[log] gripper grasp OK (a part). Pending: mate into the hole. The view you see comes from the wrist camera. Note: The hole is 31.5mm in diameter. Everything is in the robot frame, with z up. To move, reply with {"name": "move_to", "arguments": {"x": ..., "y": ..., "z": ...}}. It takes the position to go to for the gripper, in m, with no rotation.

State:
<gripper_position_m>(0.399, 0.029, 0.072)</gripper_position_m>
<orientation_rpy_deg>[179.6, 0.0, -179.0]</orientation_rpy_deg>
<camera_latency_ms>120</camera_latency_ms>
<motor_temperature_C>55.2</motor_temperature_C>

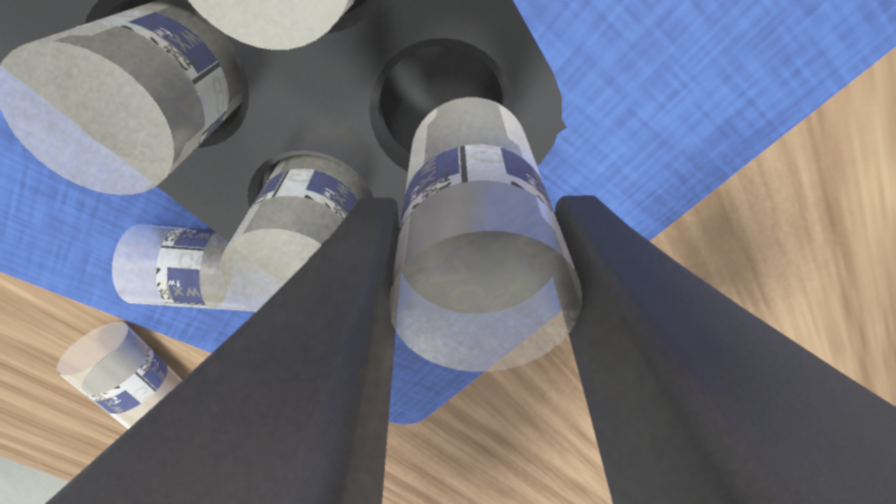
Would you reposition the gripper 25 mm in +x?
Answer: {"name": "move_to", "arguments": {"x": 0.424, "y": 0.029, "z": 0.072}}
